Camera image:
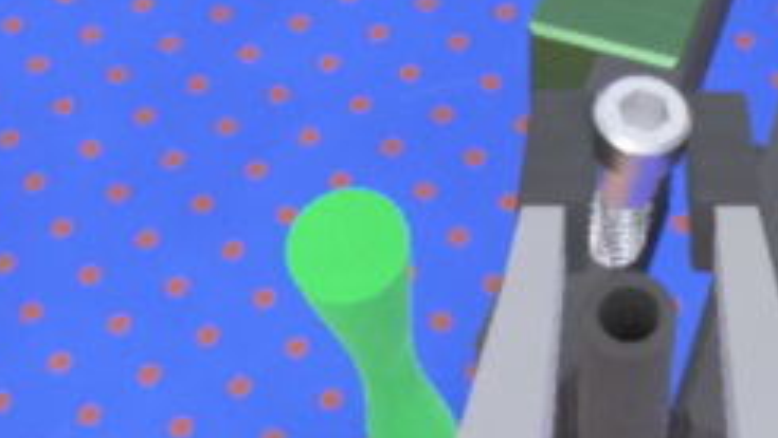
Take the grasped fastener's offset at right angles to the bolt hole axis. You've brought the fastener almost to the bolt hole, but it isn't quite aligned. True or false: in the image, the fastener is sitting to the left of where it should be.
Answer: True

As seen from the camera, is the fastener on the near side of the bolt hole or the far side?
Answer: far

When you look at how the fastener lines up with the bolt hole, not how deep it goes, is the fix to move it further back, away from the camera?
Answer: No

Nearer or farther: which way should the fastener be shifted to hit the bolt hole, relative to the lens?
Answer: Nearer

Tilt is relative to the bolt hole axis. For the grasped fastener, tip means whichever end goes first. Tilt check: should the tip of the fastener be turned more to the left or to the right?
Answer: right

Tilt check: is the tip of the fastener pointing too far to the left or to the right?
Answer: left
